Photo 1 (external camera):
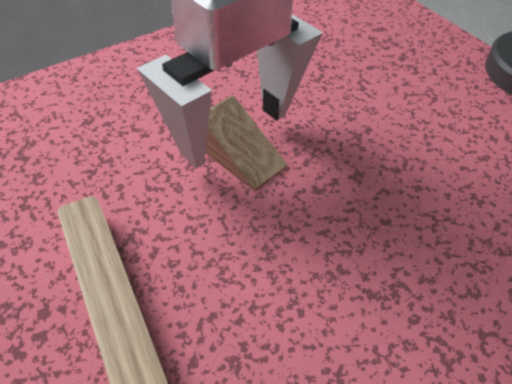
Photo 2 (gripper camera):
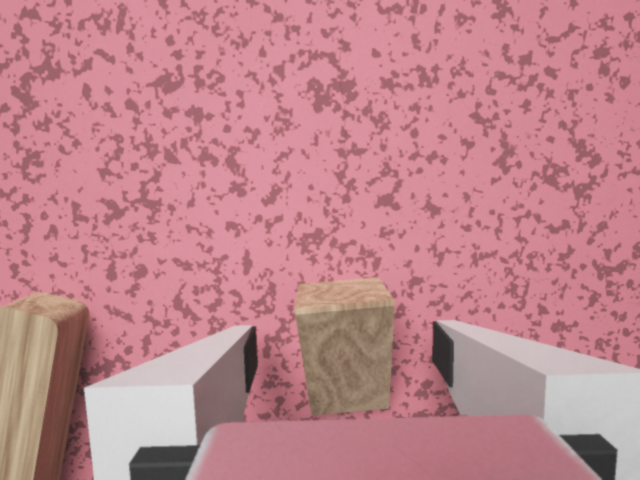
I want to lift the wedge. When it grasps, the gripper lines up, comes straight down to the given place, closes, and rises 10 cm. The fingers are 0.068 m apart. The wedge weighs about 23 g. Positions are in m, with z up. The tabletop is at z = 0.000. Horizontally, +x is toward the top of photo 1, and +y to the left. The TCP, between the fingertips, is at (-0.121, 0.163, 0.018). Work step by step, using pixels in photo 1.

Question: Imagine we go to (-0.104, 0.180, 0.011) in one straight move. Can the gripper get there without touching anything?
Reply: Path of the gripper's tip: (235, 135) to (213, 126)
Height above the table: 0.018 m to 0.011 m
Nothing is in the way.
Answer: Yes
